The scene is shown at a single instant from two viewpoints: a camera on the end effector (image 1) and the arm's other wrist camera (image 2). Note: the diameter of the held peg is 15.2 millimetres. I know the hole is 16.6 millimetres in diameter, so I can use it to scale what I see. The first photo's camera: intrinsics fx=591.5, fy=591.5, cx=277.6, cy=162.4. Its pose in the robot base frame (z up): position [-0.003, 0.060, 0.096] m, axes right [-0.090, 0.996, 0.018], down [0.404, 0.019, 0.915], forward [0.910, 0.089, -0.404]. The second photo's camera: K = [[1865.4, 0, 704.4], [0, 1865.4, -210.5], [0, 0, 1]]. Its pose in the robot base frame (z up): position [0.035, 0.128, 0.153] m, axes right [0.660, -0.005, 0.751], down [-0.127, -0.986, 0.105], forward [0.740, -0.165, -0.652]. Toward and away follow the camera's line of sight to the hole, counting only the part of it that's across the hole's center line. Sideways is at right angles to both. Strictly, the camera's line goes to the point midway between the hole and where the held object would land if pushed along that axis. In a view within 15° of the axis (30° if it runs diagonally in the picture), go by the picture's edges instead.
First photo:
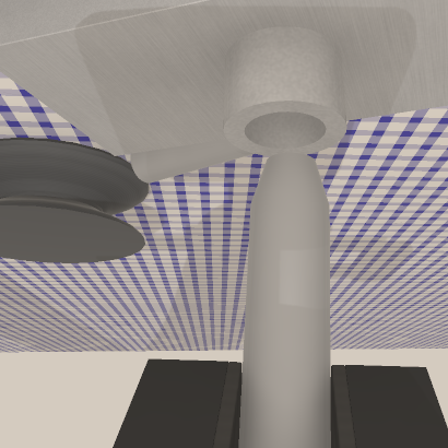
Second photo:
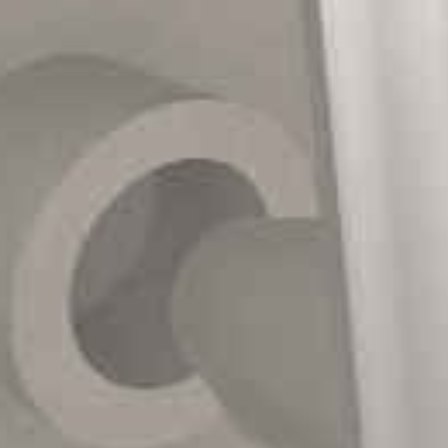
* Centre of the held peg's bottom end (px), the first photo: (291, 162)
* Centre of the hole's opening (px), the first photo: (285, 131)
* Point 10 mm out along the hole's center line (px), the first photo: (286, 176)
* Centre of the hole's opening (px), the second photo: (175, 273)
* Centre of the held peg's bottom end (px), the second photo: (231, 288)
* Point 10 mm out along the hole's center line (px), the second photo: (258, 313)
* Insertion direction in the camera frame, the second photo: [-0.75, -0.11, 0.65]
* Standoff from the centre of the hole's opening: 7.0 mm
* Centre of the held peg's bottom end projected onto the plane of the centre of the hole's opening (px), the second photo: (173, 260)
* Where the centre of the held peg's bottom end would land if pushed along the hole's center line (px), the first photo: (290, 131)
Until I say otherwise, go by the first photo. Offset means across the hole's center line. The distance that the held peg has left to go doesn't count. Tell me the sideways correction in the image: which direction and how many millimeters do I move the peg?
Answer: Left, 1.0 mm
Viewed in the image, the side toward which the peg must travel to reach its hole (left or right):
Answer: Left
